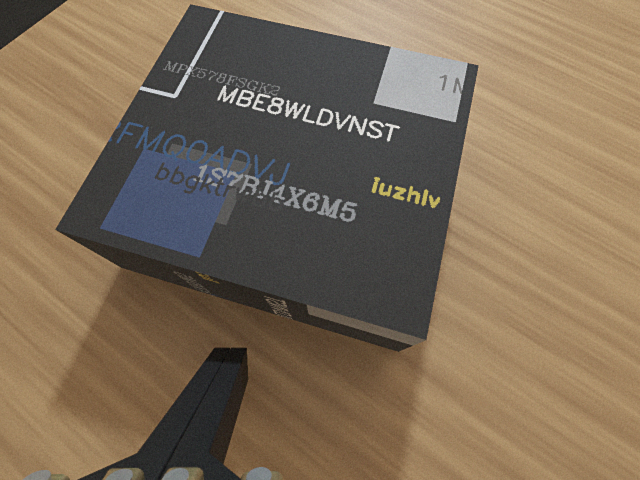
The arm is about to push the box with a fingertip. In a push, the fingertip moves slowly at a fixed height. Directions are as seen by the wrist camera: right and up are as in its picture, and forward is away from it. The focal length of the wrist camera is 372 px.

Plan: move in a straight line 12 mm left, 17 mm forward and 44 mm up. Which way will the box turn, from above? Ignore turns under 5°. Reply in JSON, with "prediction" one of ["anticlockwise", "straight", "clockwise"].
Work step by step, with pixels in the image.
The push goes from (231, 364) to (212, 238).
In the image, it goes mostly up.
The center of mass is at (290, 171). Projected to the push's height, it's at (292, 182).
The push's line passes left of the center of mass.
Pushing up, left of the center of mass, turns it clockwise.
Answer: {"prediction": "clockwise"}

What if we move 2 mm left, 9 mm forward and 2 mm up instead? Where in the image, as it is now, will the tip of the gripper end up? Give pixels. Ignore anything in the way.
(232, 350)

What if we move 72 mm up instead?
(231, 157)
